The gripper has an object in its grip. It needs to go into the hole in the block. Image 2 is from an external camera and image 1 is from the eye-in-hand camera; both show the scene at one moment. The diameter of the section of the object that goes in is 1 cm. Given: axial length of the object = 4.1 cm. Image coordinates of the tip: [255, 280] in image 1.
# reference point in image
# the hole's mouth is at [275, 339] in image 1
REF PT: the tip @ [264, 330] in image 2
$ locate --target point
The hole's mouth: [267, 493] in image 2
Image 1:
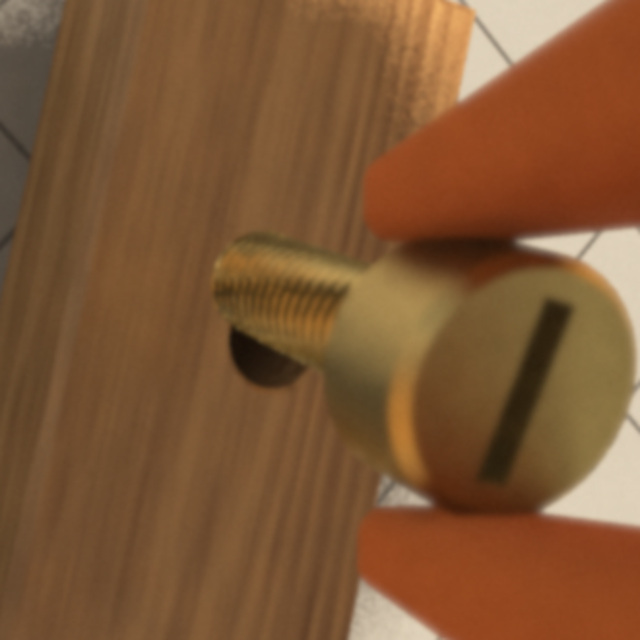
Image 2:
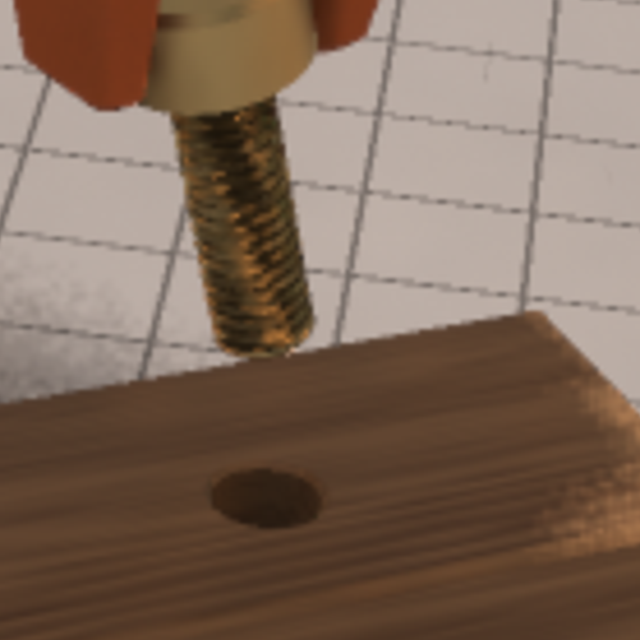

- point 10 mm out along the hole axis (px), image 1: [328, 338]
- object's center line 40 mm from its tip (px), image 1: [515, 389]
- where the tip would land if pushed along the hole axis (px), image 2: [254, 433]
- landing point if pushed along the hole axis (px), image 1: [200, 287]

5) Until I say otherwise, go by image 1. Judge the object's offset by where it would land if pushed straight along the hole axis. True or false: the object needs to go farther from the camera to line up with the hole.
True

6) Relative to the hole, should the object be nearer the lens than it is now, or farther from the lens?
Farther

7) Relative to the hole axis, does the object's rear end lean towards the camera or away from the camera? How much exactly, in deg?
towards, 5 deg

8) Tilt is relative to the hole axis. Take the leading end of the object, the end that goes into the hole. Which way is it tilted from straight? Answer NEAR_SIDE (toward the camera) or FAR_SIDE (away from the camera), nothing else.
FAR_SIDE

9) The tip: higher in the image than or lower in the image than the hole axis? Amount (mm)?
higher, 6.1 mm

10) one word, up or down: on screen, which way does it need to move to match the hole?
down
